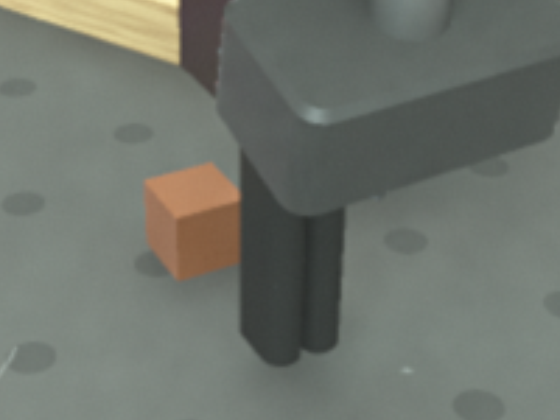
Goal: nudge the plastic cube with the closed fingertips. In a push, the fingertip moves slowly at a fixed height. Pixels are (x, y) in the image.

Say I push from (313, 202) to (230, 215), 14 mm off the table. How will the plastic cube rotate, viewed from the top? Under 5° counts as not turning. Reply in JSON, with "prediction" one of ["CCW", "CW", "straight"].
{"prediction": "CW"}
